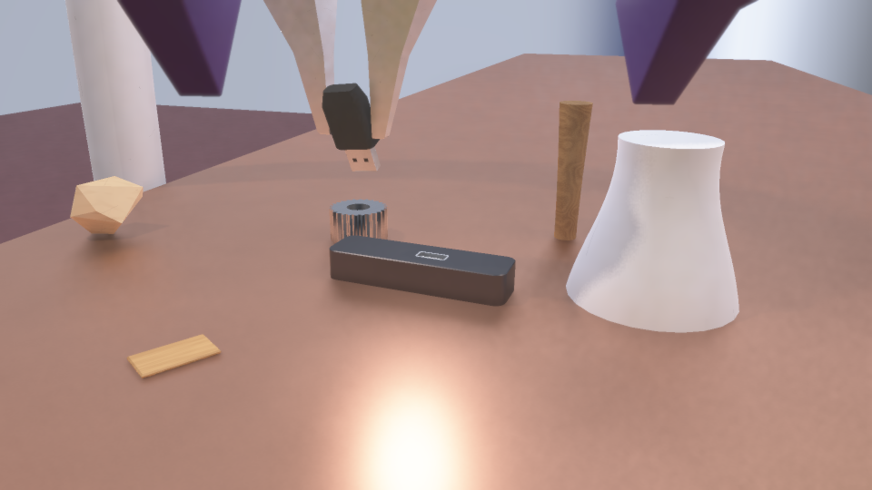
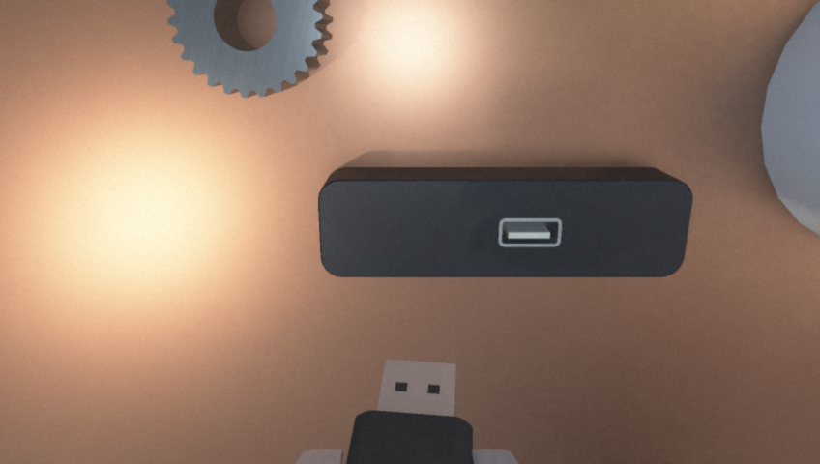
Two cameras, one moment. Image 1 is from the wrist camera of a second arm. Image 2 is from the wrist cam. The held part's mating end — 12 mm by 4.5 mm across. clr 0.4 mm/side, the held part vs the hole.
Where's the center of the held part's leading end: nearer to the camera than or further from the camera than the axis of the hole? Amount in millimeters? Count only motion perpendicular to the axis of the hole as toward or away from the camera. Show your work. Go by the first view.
The first view: tip at [366, 168], hole at [432, 255]
The second view: tip at [420, 369], hole at [530, 232]
Let g be the gap along the axis, d the offset away from the first view's camera, and s the offset to the right in the first view
s ≈ -28.3 mm
In the first view it looks 36.7 mm out along the axis: 0.93 g + 0.36 d + 0.02 s = 36.7
In the second view it looks 10.2 mm out along the axis: 0.35 g - 0.92 d + 0.16 s = 10.2
Solving: g = 40.3 mm, d = -0.7 mm
=> nearer, 0.7 mm
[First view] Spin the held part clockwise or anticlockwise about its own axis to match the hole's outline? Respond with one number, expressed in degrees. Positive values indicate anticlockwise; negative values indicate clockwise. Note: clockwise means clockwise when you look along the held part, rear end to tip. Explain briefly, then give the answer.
Across its tip, its midline runs from [354, 168] to [379, 168]
Matched to the hole, that would run from [354, 168] to [379, 168]
So it's rolled about 0°
=> 0
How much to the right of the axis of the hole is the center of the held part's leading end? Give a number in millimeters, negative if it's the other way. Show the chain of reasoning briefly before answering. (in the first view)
Tip at [366, 168], hole at [432, 255]
Gap along the axis ≈ 40.0 mm
Pushed straight in, it lands at [368, 256]
Its miss has a component of 63.4 px to the left
Scale that way ≈ 2.24 px/mm
Offset = 63.4 / 2.24 = 28.3 mm
=> -28.3
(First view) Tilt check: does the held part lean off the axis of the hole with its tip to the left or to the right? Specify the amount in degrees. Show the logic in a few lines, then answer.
Tip at [366, 168]
30 mm back along its center line: [345, 104]
If it were straight, that would be at [364, 96]
The difference has a component of 17.8 px to the left
At about 2.5 px/mm, that's 17.8 / 2.5 = 7.1 mm
Its rear end leans asin(7.1 / 30) = 14° that way, so its tip points to the right
=> right, 14°
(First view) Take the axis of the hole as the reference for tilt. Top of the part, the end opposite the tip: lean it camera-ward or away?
Away
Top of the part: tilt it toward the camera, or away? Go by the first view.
Away
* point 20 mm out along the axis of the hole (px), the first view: [432, 213]
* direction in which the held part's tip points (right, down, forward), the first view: [0.21, 0.78, 0.59]
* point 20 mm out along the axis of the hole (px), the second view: [549, 263]
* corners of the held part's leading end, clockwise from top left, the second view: [385, 358], [456, 362], [455, 379], [386, 375]
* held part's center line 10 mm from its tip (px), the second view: [415, 419]
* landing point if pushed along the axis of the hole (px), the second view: [417, 281]
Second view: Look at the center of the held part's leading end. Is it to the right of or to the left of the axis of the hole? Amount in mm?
left, 28.0 mm
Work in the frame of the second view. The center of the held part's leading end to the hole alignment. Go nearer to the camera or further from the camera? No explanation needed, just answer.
nearer
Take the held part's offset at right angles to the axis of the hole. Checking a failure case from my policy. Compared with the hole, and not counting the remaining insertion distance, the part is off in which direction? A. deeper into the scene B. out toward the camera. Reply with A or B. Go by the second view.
A
